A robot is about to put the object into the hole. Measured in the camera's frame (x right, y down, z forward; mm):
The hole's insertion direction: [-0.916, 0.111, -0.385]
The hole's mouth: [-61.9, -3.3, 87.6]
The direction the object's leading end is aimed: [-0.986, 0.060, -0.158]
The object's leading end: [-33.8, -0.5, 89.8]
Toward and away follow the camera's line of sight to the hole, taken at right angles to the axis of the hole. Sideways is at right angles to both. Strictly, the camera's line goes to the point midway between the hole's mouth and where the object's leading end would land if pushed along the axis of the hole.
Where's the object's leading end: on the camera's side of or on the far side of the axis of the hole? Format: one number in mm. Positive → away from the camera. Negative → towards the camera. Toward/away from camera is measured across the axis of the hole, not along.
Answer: -9.0
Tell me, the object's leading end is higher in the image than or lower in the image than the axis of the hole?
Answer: lower
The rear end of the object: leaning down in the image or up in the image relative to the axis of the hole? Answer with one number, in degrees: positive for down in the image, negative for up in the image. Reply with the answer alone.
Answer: 2
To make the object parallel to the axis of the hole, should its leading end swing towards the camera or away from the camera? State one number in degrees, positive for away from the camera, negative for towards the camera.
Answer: -14
